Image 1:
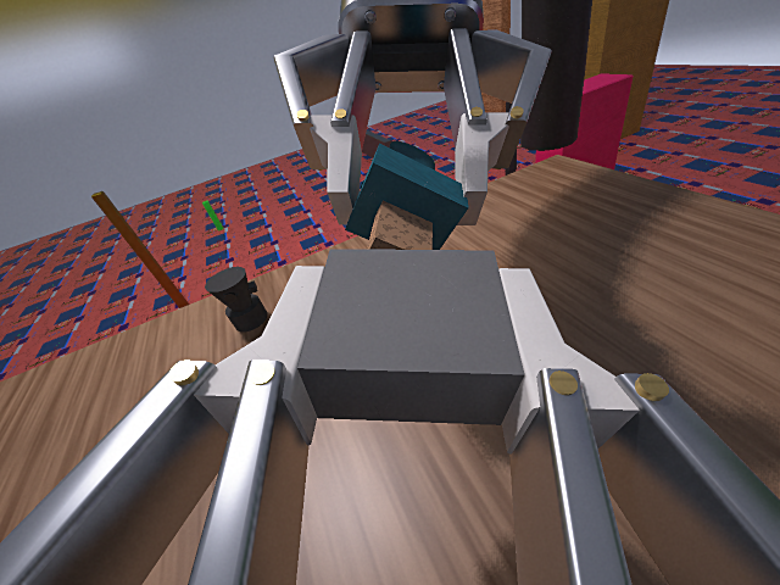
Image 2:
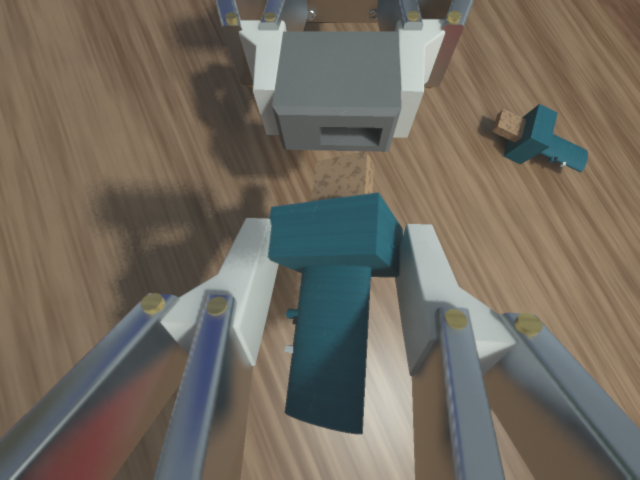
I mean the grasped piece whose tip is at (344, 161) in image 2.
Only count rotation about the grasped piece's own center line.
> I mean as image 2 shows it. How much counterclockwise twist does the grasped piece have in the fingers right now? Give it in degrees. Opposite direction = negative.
25.5
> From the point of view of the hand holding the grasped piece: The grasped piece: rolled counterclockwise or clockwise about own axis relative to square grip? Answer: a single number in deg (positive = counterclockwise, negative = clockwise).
25.5
